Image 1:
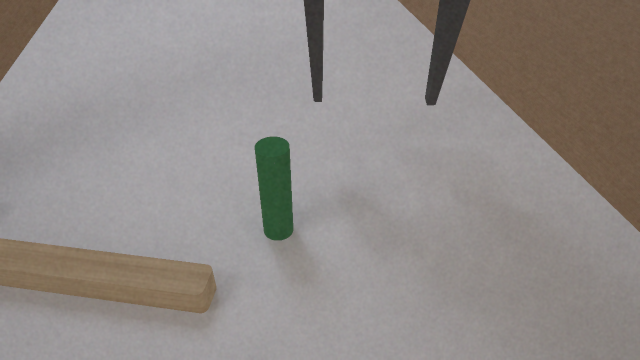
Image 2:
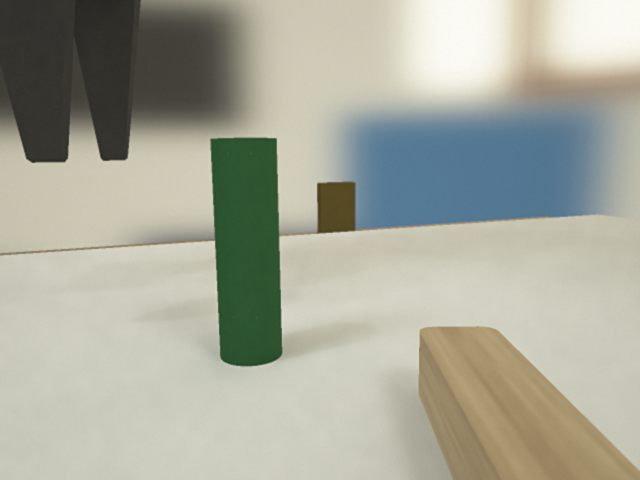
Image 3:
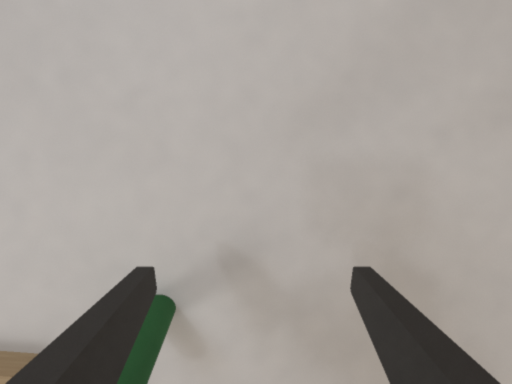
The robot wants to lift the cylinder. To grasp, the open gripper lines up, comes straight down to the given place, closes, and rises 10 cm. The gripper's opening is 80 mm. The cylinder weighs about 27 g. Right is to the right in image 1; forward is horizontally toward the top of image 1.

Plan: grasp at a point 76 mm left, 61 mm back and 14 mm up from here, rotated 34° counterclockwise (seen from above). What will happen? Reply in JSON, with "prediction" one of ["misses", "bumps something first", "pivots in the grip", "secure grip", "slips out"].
{"prediction": "misses"}
